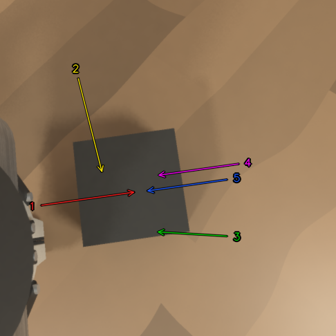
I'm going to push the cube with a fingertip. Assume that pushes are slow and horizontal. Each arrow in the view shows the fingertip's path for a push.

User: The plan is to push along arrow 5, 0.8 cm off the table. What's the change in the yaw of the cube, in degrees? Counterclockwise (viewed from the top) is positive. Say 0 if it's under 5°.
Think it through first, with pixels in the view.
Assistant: The push goes from [226, 179] to [147, 190].
In the view, it goes mostly left.
The center of mass is at [134, 189].
The push's line passes through the center of mass.
Pushing left, through the center of mass, slides it with almost no turn.
Answer: 0
